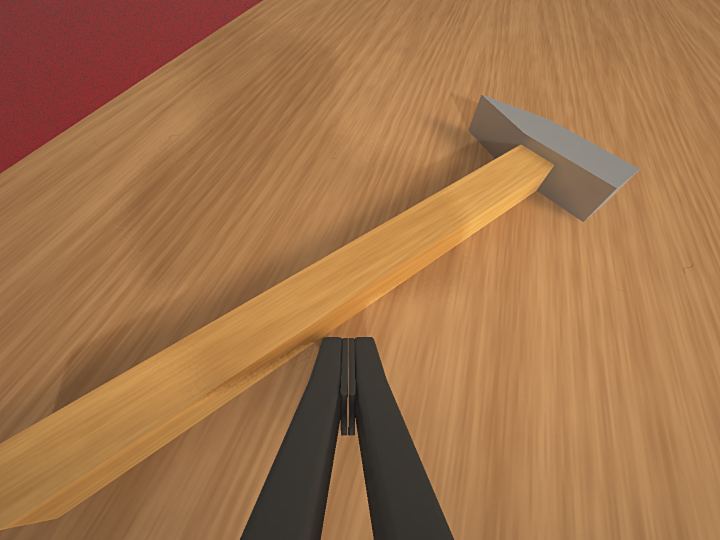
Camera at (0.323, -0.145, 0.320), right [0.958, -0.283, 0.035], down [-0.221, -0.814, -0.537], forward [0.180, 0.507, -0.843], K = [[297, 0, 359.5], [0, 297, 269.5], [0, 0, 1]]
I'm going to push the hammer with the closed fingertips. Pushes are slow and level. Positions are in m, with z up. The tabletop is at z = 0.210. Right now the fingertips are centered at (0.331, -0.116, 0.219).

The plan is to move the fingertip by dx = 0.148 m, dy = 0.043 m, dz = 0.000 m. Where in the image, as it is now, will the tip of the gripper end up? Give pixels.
(609, 193)

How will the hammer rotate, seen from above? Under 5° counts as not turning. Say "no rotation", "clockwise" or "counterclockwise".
counterclockwise
